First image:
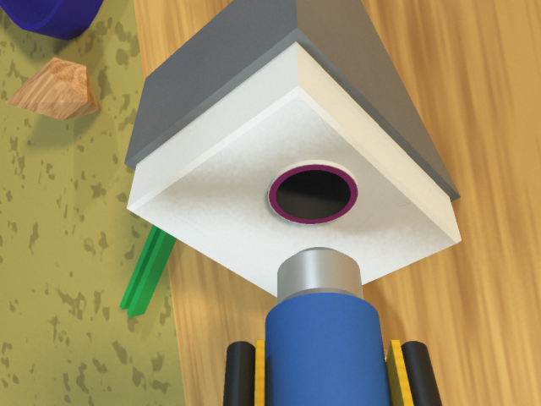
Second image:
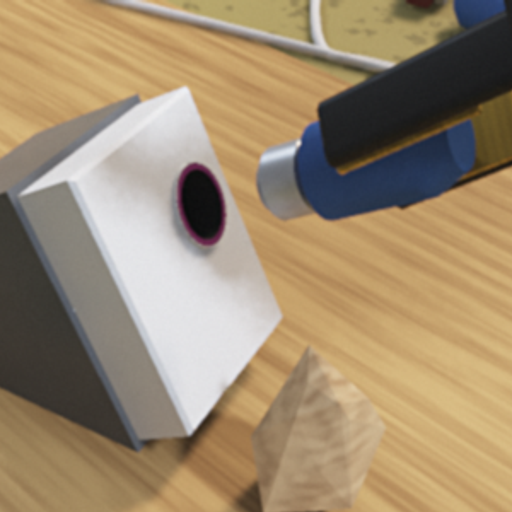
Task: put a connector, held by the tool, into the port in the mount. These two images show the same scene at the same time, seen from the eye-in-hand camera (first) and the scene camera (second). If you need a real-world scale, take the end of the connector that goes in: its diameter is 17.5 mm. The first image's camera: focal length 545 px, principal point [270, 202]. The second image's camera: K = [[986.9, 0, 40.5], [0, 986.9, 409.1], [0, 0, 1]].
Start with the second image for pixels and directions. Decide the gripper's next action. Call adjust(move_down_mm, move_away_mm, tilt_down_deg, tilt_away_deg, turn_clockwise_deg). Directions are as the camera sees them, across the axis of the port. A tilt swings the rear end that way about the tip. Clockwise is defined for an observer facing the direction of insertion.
adjust(0.0, 0.0, 0, 0, 0)
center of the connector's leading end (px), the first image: [317, 263]
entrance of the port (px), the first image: [313, 196]
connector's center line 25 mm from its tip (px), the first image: [325, 376]
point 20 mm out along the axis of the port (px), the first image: [317, 265]
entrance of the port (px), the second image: [202, 204]
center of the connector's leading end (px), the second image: [270, 186]
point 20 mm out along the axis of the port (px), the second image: [272, 185]
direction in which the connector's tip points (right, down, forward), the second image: [-0.71, 0.07, 0.70]
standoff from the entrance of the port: 19 mm
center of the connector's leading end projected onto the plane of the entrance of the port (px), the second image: [202, 204]
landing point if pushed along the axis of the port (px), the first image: [313, 196]
